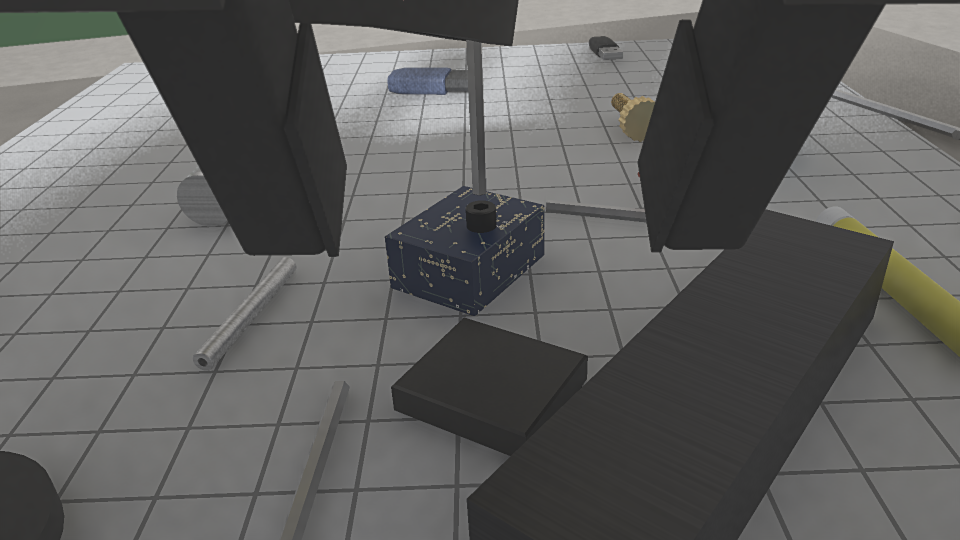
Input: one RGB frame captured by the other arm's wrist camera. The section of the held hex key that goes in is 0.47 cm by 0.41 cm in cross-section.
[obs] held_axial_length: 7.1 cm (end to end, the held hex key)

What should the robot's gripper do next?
It's lined up and straight, so push it straight in.

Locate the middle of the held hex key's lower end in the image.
(479, 192)

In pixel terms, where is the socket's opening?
(480, 206)

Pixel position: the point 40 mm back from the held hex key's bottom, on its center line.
(474, 60)

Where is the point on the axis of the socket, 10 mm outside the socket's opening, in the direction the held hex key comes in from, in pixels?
(479, 176)

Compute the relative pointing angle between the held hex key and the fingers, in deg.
72°

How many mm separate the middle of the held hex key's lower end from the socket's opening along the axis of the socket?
5 mm

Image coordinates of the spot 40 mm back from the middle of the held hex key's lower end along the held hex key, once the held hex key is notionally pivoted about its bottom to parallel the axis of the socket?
(473, 60)

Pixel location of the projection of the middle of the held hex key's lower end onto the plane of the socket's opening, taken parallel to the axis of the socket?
(480, 206)
